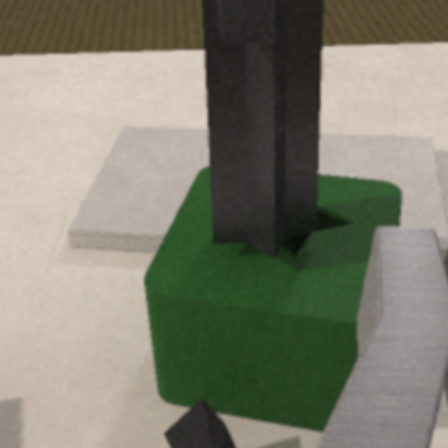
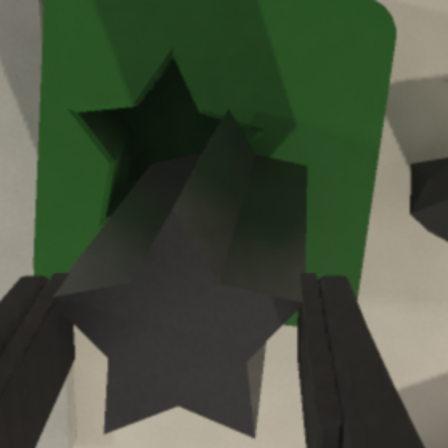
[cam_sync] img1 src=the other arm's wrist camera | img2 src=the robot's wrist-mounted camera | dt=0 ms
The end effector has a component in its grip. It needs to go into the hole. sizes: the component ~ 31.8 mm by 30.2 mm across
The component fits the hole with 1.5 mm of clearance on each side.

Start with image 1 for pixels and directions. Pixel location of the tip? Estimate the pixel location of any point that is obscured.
[261, 227]
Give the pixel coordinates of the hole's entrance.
[287, 215]
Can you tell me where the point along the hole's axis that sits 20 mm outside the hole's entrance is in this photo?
[287, 162]
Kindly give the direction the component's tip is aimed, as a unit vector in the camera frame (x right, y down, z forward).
[0.03, 0.88, 0.46]
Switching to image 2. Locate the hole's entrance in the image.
[164, 151]
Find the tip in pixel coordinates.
[229, 189]
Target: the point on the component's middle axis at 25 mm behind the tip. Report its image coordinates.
[217, 222]
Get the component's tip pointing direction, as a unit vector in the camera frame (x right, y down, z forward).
[0.05, -0.28, 0.96]
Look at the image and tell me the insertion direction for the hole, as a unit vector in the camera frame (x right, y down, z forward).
[0.01, -0.29, 0.96]
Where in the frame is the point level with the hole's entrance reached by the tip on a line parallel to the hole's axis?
[230, 183]
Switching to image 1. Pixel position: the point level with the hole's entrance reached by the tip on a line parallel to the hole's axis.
[262, 240]
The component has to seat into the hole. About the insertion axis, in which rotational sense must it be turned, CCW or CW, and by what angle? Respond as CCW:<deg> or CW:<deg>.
CW:6.2
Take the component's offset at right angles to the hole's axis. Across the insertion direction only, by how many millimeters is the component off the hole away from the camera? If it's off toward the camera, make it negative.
-12.8 mm
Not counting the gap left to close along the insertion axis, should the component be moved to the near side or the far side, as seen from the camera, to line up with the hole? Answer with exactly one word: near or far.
far
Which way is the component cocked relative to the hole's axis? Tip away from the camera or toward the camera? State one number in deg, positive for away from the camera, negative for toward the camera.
-2.5
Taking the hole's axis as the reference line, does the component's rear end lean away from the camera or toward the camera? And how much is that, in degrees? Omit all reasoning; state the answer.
2.5° away
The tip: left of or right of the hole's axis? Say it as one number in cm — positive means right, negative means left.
-0.80
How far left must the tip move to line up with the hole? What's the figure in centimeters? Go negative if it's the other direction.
-0.80
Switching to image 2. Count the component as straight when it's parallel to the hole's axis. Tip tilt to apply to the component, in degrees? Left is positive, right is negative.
+2.5°
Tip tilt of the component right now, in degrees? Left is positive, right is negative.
-2.5°
